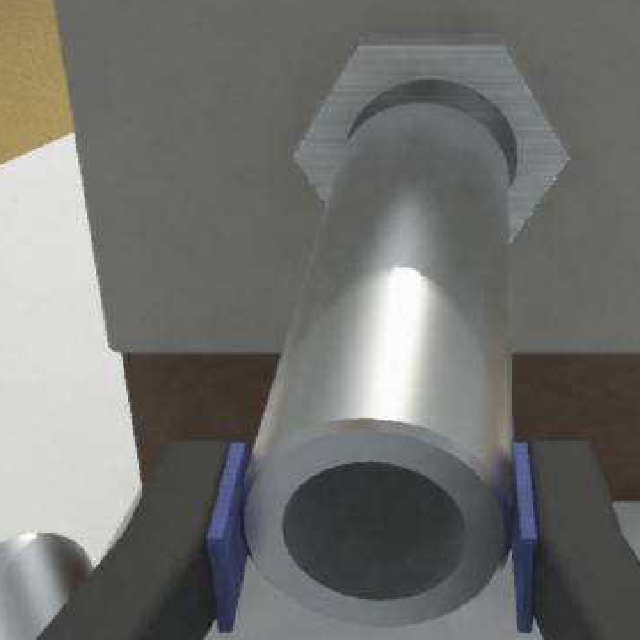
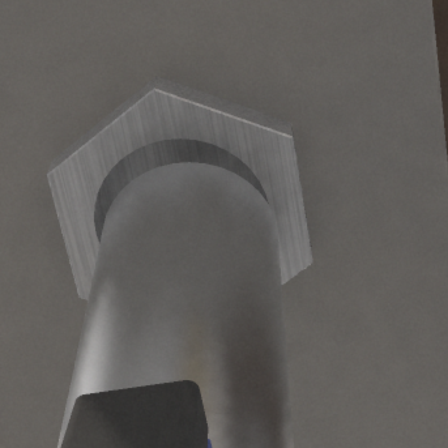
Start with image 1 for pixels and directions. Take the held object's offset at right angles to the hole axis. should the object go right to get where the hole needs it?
yes
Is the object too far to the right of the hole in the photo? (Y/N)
N
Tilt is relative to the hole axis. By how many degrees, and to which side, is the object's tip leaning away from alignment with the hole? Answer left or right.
3 degrees, right
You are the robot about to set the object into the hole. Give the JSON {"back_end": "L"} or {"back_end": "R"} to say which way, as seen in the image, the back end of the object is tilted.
{"back_end": "L"}
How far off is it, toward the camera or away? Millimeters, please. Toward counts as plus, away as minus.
-2.0 mm
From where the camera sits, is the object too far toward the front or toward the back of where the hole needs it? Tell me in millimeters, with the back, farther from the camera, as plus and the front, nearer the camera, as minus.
+2.0 mm
